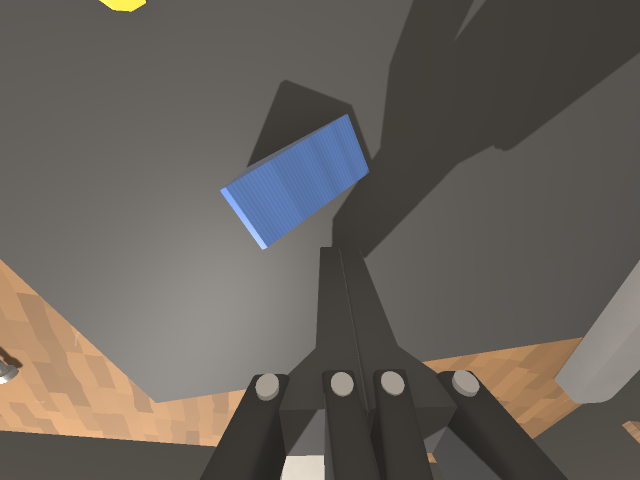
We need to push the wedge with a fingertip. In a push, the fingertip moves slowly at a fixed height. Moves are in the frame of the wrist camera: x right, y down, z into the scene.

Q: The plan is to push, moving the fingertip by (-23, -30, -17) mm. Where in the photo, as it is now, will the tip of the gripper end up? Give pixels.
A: (281, 193)

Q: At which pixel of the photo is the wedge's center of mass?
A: (292, 182)

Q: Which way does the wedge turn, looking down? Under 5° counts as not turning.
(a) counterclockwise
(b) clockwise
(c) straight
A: b

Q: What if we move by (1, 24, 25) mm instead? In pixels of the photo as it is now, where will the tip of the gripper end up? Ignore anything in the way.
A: (337, 305)

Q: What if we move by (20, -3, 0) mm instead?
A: (384, 260)
